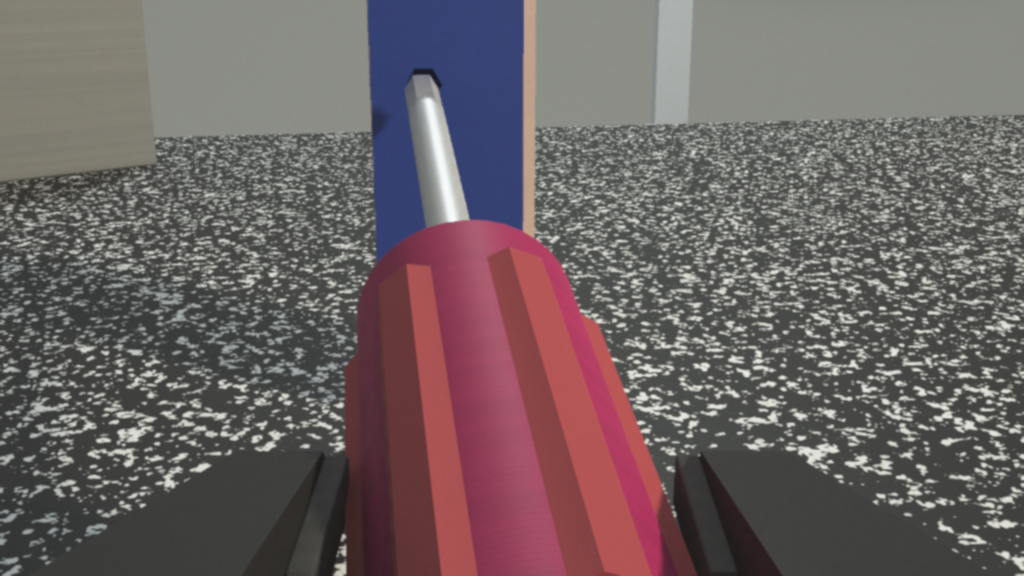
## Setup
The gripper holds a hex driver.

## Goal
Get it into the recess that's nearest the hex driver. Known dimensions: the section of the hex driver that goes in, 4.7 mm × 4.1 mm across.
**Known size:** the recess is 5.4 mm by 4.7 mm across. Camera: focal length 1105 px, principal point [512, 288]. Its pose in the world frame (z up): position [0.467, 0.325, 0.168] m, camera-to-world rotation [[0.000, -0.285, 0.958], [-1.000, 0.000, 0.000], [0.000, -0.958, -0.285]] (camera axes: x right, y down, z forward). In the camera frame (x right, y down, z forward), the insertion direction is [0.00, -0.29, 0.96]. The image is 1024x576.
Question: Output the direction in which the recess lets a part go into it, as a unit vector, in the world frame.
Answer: [1.00, 0.00, 0.00]
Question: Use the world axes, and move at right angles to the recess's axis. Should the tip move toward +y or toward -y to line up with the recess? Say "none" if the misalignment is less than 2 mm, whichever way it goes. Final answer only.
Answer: none
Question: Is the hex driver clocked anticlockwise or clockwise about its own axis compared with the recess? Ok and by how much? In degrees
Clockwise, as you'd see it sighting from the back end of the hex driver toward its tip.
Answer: 0 degrees
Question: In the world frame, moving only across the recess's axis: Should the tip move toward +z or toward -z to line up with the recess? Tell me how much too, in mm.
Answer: 0.0 mm
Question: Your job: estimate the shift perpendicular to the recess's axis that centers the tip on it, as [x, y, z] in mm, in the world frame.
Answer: [0.0, 0.0, 0.0]
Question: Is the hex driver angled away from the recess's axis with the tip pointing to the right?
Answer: No
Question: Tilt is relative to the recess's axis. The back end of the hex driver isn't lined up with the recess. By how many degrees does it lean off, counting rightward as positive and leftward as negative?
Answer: +8°
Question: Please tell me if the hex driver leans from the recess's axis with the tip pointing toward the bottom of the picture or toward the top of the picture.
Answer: Up
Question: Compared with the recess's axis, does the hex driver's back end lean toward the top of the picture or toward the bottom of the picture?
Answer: Down
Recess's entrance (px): [423, 84]
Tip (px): [421, 88]
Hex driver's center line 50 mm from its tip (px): [452, 247]
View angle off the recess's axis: 8 degrees
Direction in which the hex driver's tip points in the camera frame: [-0.14, -0.48, 0.86]
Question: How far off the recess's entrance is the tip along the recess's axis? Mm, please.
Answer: Hard to tell from nearly end-on: probably 0 to 18 mm. A look from the side would settle it.
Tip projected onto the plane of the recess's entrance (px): [423, 84]
